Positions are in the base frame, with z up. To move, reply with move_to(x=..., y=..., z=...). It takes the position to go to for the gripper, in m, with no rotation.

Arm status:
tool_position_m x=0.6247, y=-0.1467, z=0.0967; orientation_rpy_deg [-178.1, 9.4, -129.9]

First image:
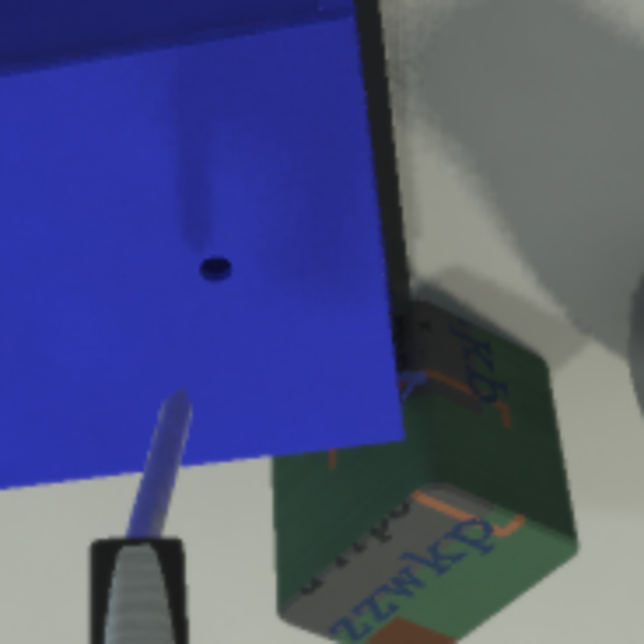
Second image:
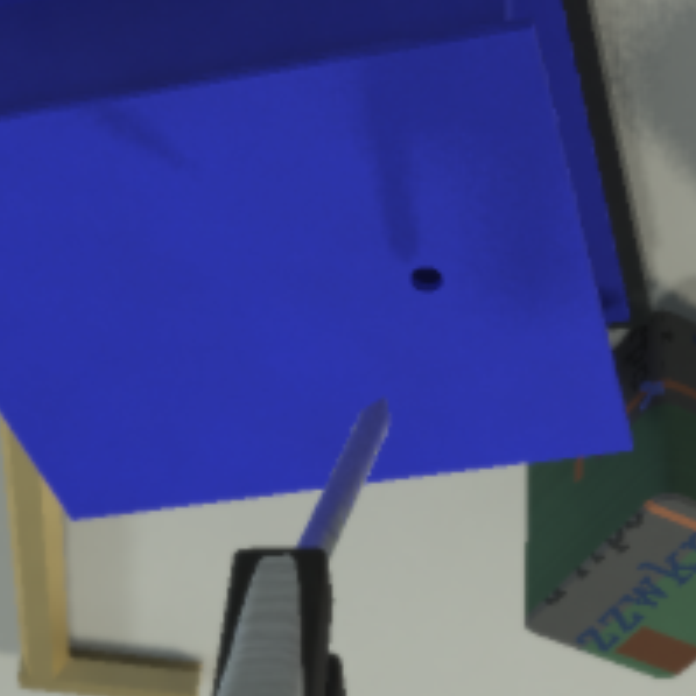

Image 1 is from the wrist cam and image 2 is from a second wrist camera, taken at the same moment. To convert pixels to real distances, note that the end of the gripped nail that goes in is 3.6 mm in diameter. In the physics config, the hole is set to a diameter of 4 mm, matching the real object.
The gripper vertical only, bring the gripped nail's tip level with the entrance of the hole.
move_to(x=0.6247, y=-0.1467, z=0.0783)
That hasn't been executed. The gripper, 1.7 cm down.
move_to(x=0.6247, y=-0.1467, z=0.0797)
